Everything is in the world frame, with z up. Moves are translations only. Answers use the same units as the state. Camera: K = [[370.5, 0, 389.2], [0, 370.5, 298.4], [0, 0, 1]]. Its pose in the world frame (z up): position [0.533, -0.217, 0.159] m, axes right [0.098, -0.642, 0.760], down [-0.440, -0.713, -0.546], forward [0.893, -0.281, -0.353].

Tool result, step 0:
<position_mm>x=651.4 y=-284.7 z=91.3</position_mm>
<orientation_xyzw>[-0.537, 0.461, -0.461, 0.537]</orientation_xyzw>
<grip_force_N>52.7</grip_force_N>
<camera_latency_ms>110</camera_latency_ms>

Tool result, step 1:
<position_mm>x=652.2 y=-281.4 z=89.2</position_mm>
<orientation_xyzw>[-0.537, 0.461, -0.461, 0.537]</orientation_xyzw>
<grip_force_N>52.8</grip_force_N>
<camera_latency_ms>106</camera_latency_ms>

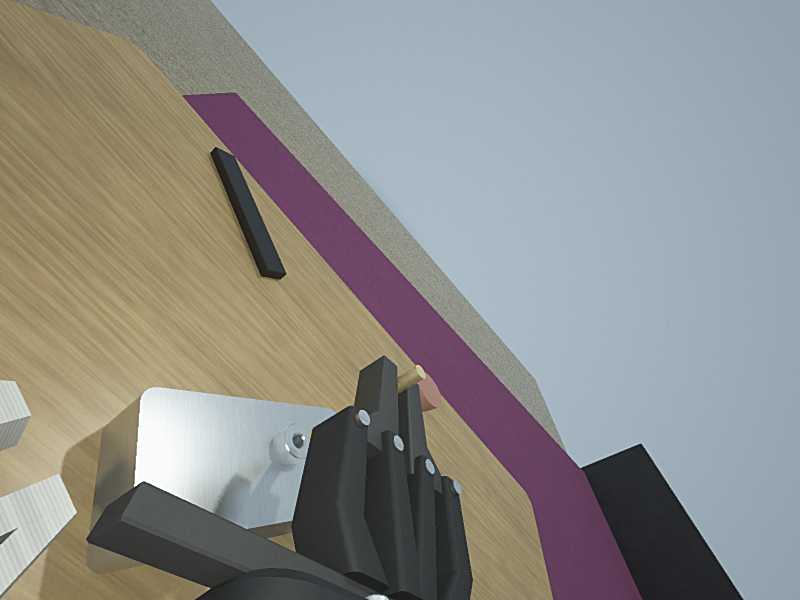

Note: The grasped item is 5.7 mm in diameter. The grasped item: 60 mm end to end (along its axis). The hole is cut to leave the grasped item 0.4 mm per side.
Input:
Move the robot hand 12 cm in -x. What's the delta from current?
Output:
x=-120.0 y=0.0 z=0.0
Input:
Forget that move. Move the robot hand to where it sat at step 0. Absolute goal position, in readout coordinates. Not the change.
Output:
x=651.4 y=-284.7 z=91.3
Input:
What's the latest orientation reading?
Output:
[-0.537, 0.461, -0.461, 0.537]
